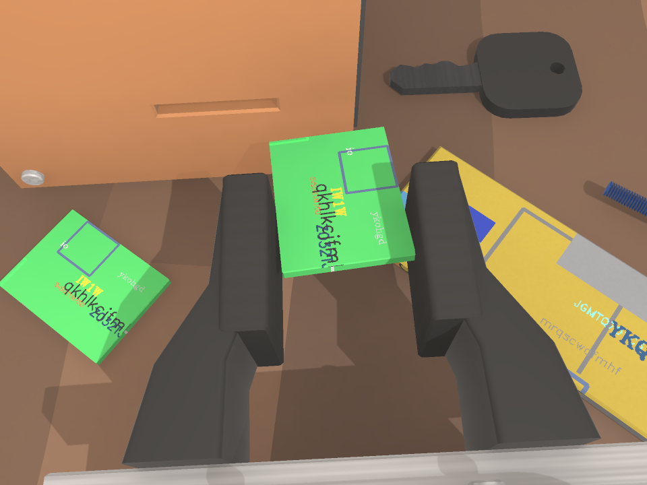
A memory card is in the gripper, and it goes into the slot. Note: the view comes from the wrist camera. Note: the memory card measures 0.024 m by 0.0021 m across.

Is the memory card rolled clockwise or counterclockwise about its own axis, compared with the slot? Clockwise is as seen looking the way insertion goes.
counterclockwise
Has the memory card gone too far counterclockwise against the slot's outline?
Yes
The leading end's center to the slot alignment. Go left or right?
left
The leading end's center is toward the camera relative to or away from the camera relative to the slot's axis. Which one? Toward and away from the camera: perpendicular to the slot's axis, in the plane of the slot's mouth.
away
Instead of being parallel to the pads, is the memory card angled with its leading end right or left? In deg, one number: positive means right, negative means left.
-4.8
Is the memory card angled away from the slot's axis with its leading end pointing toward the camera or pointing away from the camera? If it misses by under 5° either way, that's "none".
away
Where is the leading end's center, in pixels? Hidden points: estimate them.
[326, 137]
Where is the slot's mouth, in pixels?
[216, 108]
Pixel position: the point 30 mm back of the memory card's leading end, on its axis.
[347, 257]
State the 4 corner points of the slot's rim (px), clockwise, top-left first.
[153, 106], [276, 99], [277, 109], [157, 116]
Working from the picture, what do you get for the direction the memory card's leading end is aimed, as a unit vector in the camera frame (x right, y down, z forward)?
[-0.12, -0.83, 0.55]
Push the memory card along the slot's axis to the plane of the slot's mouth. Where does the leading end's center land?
[324, 112]
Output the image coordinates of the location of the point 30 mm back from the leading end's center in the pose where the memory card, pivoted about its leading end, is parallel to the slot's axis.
[336, 270]
